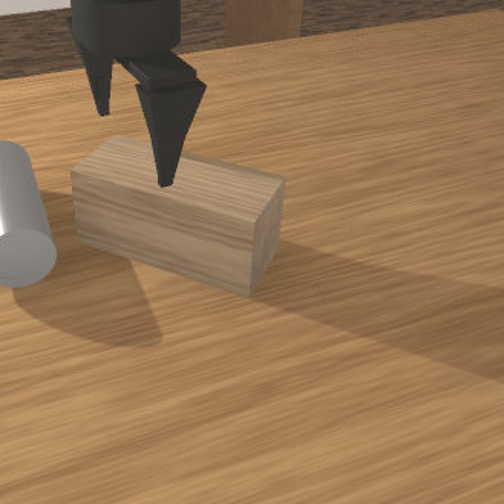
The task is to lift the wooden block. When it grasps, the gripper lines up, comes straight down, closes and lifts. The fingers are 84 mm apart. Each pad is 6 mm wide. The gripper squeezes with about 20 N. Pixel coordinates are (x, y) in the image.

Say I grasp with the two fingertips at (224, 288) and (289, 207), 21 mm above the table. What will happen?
It's held firmly, and lifts cleanly.
